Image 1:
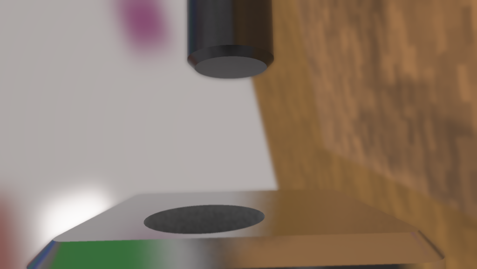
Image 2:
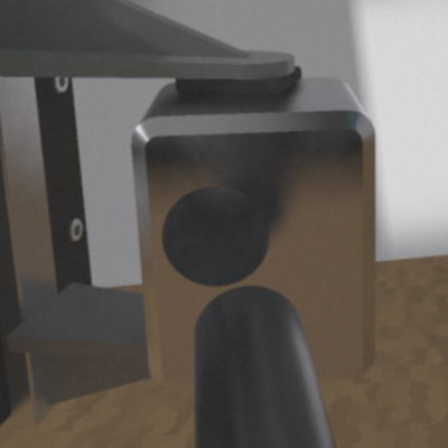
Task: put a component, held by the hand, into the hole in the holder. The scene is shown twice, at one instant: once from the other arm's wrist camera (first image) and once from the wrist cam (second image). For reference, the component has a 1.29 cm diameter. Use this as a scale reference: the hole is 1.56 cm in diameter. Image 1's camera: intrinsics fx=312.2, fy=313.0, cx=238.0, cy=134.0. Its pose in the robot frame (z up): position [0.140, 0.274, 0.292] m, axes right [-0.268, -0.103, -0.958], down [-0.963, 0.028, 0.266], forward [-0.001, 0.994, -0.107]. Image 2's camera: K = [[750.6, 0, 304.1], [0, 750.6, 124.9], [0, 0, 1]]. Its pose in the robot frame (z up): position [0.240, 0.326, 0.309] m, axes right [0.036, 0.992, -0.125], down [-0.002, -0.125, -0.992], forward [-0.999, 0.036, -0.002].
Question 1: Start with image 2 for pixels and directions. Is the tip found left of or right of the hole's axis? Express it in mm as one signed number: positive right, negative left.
+5
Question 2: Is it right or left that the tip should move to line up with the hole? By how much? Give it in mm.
5 mm left
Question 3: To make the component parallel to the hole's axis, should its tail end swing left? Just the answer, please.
yes
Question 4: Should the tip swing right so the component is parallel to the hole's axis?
yes
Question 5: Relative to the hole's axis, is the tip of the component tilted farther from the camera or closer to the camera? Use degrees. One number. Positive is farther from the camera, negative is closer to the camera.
+0.4
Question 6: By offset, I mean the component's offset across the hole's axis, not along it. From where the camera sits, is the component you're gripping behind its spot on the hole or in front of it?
Behind
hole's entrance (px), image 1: (205, 216)
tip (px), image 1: (230, 69)
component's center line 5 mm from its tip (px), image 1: (230, 36)
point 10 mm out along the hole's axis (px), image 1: (203, 140)
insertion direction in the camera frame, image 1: [0.02, 1.00, -0.03]
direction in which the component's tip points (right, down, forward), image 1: [0.02, 0.99, -0.11]
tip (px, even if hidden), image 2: (247, 330)
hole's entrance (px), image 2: (216, 237)
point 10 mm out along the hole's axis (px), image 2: (212, 266)
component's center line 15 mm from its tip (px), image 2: (258, 405)
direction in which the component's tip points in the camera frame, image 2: [-0.14, -0.24, 0.96]
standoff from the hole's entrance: 20 mm
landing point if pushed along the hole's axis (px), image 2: (248, 259)
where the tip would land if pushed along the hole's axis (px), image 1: (234, 208)
